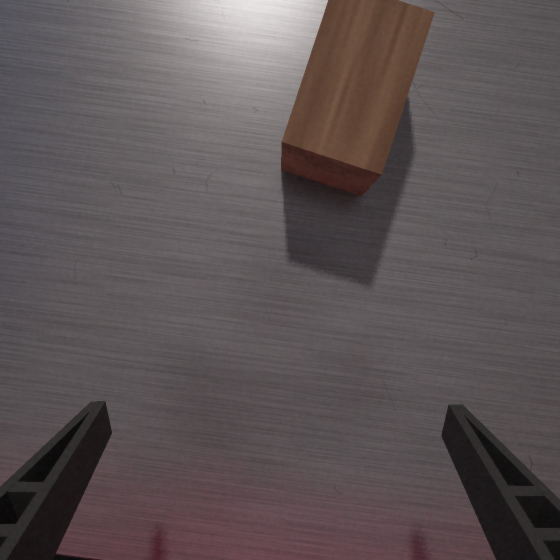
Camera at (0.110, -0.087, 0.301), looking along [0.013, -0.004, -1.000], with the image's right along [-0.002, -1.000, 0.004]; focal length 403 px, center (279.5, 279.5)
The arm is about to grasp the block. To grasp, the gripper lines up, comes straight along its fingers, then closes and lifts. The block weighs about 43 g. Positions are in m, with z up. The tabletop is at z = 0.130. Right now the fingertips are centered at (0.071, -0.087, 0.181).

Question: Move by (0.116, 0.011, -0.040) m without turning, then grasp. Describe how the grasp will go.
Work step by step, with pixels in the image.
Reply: Open fingertips: (124, 90) and (373, 93)
Their height above the table: 0.012 m
Way in: a finger hits the block at (388, 112).
Answer: A finger hits the block on the way in.

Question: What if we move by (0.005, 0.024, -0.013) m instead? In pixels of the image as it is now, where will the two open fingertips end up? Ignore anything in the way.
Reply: (53, 388) and (355, 391)

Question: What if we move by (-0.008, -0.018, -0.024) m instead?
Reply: (187, 419) and (467, 421)
